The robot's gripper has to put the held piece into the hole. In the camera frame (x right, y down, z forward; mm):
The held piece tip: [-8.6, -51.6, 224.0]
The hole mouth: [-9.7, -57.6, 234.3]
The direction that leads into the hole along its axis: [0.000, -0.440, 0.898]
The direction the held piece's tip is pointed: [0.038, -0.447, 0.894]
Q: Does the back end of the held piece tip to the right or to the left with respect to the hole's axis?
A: left
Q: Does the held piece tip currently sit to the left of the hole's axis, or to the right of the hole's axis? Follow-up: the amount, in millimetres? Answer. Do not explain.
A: 1.1 mm right
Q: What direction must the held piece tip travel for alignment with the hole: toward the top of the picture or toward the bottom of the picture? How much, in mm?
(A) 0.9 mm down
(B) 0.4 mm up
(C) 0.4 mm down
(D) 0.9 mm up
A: D
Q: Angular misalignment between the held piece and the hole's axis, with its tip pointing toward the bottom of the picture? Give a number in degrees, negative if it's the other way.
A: 0
